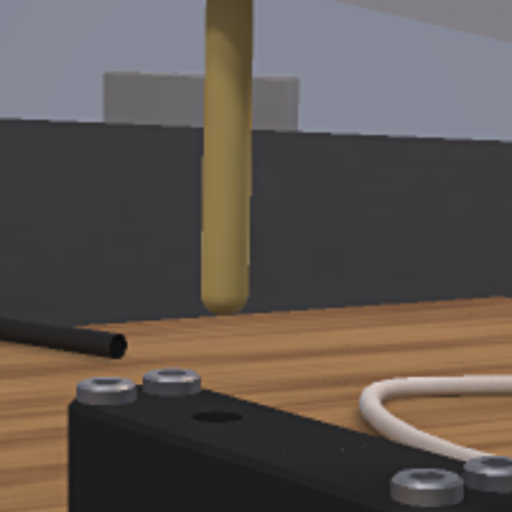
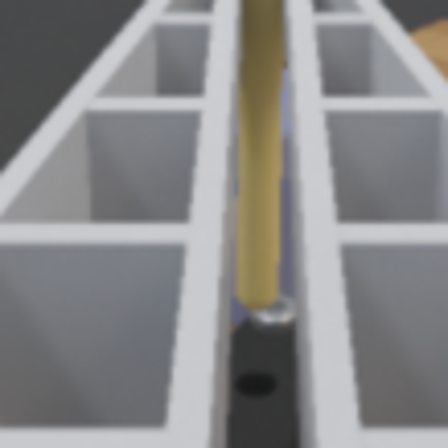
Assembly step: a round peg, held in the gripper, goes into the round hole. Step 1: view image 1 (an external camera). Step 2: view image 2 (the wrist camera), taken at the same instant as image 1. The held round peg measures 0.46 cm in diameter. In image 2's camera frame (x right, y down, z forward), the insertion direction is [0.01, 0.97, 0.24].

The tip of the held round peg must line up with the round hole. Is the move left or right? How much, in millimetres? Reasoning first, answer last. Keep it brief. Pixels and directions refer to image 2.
Bottom at [256, 308], round hole at [256, 384]
Gap along the axis ≈ 10.1 mm
Pushed straight in, it lands at [257, 387]
Its miss has a component of 0.8 px right
Scale that way ≈ 8.86 px/mm
Offset = 0.8 / 8.86 = 0.1 mm
Answer: left, 0.1 mm
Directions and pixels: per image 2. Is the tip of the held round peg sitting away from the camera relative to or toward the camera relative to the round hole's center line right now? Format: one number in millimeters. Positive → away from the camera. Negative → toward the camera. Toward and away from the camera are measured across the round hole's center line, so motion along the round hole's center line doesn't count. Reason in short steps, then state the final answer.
Image 2: bottom at [256, 308], round hole at [256, 384]
Image 1: bottom at [224, 315], round hole at [216, 417]
Let g be the gap along the axis, d the offset away from image 2's camera, and s the offset to the right in image 2
s ≈ 0.1 mm
In image 2 it looks 8.0 mm out along the axis: 0.83 g + 0.56 d = 8.0
In image 1 it looks 0.6 mm across the axis (right is positive): -0.9 d + 0.44 s = 0.6
Solving: g = 10.1 mm, d = -0.6 mm
Answer: -0.6
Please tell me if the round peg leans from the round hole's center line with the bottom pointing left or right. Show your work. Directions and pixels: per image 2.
Bottom at [256, 308]
30 mm back along its center line: [261, 53]
If it were straight, that would be at [253, 53]
The difference has a component of 7.6 px right
At about 9.52 px/mm, that's 7.6 / 9.52 = 0.8 mm
Its top leans asin(0.8 / 30) = 2° that way, so its bottom points left
Answer: left
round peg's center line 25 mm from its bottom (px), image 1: [228, 57]
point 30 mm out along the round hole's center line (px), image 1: [219, 109]
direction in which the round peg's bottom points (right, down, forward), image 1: [-0.02, 1.00, 0.07]
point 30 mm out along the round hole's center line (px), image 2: [253, 139]
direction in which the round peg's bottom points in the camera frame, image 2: [-0.02, 0.97, 0.23]
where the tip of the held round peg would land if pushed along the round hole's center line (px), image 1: [223, 417]
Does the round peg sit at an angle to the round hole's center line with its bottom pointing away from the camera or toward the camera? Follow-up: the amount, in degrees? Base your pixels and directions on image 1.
toward, 1°
